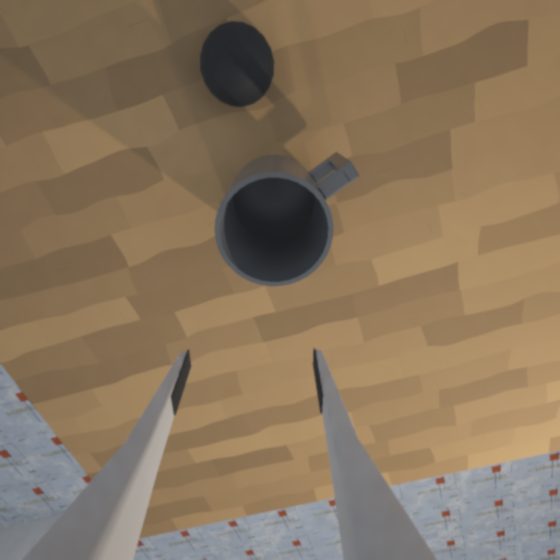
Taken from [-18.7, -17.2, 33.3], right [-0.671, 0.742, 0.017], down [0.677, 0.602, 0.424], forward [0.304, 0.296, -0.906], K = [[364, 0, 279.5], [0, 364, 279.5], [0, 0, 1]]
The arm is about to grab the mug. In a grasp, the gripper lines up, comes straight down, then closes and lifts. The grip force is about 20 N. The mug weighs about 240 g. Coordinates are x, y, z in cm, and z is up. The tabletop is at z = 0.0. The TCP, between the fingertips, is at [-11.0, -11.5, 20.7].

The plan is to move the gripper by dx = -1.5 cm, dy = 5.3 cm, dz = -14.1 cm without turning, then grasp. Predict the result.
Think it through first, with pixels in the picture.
Open fingertips: [291, 274] and [355, 274]
Their height above the table: 6.6 cm
Way in: a finger hits the mug at [286, 284].
Answer: A finger hits the mug on the way in.

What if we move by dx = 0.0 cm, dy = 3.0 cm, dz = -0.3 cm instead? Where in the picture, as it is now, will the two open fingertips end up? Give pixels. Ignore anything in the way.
[245, 389] and [359, 387]
